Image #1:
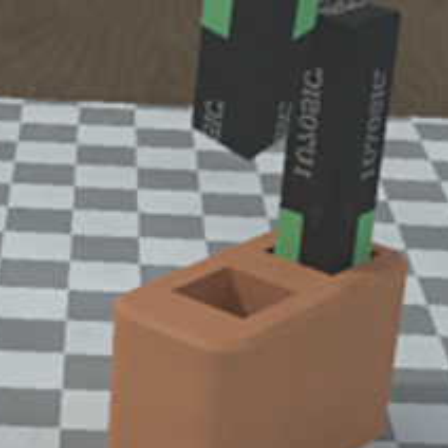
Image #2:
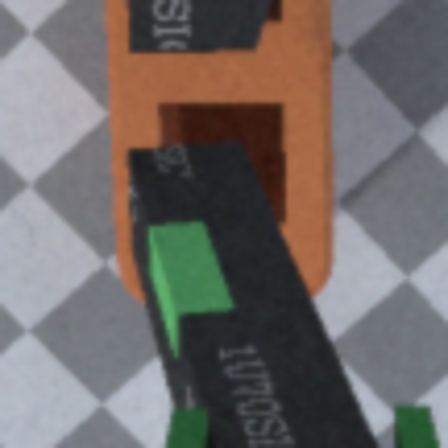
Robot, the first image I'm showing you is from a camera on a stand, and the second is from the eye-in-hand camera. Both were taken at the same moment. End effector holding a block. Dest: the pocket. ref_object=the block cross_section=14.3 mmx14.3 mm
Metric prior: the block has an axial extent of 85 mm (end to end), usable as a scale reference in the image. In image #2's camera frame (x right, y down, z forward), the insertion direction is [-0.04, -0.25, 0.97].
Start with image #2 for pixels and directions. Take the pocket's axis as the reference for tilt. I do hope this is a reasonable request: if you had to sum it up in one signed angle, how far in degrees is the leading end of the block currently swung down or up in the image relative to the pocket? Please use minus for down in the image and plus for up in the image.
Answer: +13°
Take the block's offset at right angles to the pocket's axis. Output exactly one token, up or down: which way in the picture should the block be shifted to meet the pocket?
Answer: down
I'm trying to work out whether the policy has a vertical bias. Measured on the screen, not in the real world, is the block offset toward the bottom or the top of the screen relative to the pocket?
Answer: Top
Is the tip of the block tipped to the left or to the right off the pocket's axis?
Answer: Left
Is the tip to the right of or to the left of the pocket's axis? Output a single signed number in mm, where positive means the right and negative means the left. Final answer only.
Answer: -2.9
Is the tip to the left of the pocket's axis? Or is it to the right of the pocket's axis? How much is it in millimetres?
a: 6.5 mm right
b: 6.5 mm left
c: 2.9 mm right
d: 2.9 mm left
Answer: d
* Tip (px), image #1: (243, 130)
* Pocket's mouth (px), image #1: (235, 291)
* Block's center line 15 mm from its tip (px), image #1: (252, 63)
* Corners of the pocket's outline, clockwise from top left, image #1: (170, 290), (227, 265), (299, 292), (243, 319)
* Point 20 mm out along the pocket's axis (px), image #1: (243, 195)
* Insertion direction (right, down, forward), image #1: [-0.05, 0.85, 0.52]
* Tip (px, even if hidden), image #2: (185, 194)
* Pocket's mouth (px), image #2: (222, 163)
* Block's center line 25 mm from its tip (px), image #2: (216, 284)
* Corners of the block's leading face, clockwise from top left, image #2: (131, 151), (235, 144), (236, 235), (135, 244)
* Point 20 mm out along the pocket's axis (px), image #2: (214, 191)
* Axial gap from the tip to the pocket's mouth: 31.4 mm
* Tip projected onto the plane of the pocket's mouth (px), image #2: (202, 149)
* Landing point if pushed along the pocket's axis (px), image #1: (230, 284)
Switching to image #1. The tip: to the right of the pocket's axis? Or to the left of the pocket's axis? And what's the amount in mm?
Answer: 1.1 mm left
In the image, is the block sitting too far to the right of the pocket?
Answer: No
